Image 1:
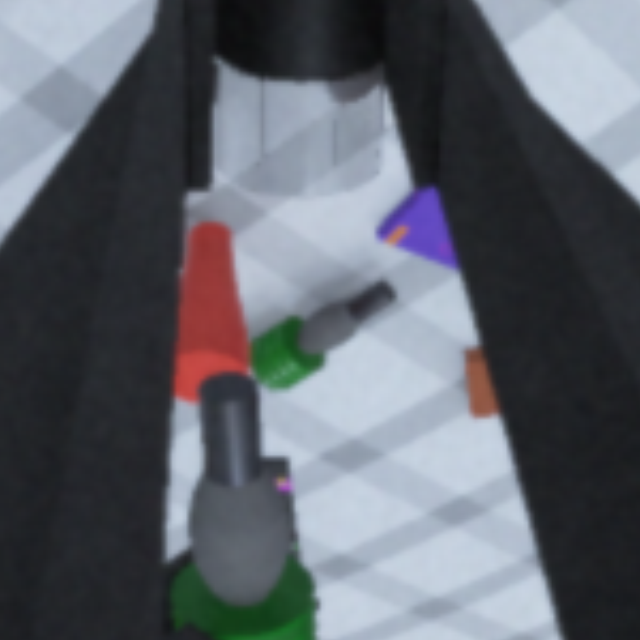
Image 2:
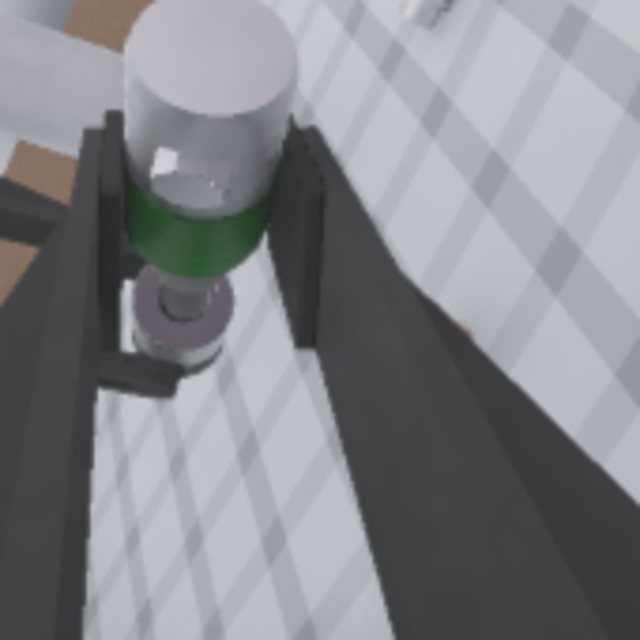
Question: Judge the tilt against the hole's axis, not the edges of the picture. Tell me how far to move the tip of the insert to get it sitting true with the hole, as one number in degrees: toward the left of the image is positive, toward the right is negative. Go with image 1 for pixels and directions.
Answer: -3°
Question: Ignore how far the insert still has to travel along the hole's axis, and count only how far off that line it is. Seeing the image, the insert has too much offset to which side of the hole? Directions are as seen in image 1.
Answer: The left
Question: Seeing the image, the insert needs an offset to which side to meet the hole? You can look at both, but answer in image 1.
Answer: The right
